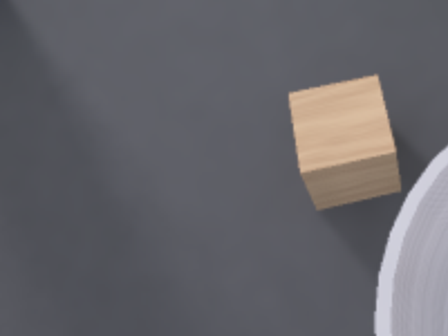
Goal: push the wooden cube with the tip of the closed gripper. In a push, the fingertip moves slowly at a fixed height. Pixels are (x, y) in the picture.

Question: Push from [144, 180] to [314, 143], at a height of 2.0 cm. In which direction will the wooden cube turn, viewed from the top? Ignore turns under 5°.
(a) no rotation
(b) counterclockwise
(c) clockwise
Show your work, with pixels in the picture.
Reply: In the picture, it goes mostly right.
The center of mass is at [346, 143]. Projected to the push's height, it's at [344, 135].
The push's line passes through the center of mass.
Pushing right, through the center of mass, slides it with almost no turn.
Answer: a
